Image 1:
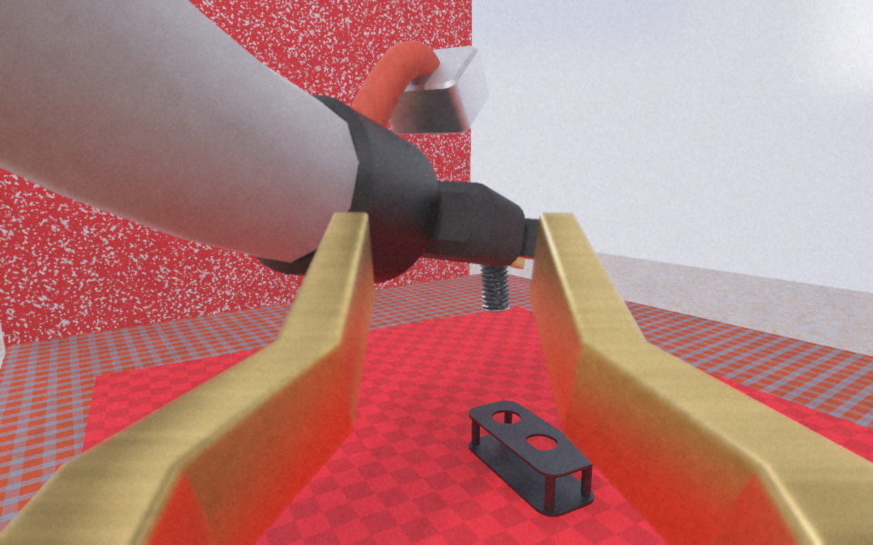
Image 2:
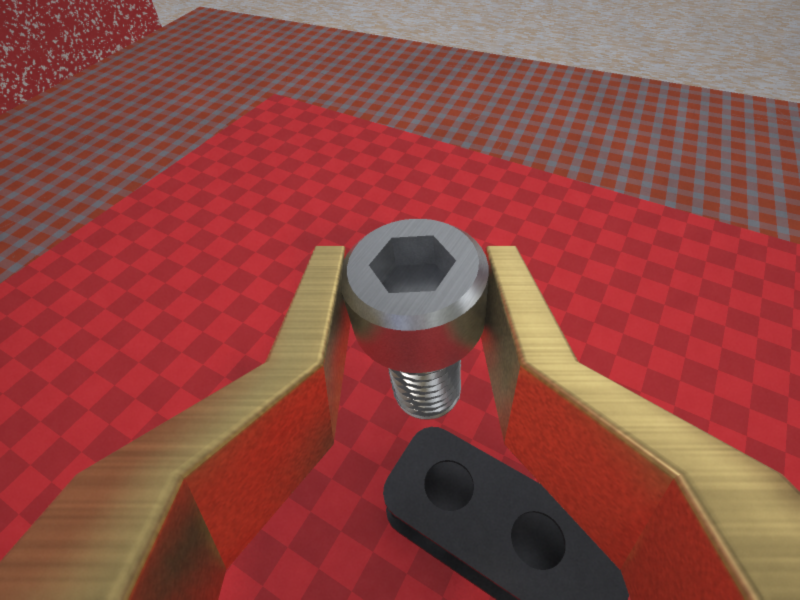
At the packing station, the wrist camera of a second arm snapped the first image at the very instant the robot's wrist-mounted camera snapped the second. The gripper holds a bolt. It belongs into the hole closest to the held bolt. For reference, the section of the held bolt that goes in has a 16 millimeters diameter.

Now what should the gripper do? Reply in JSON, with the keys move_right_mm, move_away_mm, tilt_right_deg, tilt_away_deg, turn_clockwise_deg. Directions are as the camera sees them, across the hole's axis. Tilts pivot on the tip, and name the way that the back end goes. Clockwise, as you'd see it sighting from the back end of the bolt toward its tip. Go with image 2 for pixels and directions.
{"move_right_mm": 8.8, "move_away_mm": -0.8, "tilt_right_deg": 4, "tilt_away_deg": 1, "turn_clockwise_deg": 0}

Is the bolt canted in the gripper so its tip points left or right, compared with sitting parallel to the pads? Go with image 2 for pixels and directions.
Right

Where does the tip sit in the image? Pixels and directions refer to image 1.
x=496, y=309

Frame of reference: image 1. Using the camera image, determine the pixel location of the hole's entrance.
x=506, y=416

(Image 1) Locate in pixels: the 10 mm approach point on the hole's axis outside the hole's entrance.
x=506, y=400

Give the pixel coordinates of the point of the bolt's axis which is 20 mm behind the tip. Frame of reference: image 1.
x=494, y=274

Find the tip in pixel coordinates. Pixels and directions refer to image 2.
x=427, y=390

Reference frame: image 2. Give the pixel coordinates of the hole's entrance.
x=449, y=484

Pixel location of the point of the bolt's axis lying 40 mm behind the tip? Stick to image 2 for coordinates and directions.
x=413, y=277

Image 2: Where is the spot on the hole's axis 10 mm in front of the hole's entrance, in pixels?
x=450, y=474

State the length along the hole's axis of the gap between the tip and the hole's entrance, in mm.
62 mm

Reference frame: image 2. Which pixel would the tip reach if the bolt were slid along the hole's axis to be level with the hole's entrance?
x=423, y=478

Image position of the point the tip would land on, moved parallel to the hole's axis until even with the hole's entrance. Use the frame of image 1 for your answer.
x=494, y=411

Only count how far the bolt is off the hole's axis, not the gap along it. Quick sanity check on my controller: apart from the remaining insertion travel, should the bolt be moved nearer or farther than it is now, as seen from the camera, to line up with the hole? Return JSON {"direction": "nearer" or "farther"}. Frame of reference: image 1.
{"direction": "nearer"}

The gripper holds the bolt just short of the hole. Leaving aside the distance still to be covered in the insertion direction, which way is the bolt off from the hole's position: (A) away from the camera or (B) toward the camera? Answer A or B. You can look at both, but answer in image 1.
A
